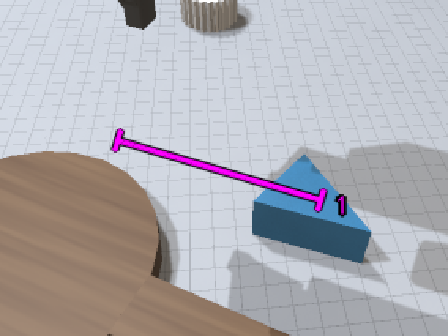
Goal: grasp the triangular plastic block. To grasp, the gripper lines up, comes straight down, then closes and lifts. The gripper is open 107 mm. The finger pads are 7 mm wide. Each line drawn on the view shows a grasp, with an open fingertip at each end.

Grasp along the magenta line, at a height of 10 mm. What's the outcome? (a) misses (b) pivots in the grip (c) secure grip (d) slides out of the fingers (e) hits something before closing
e
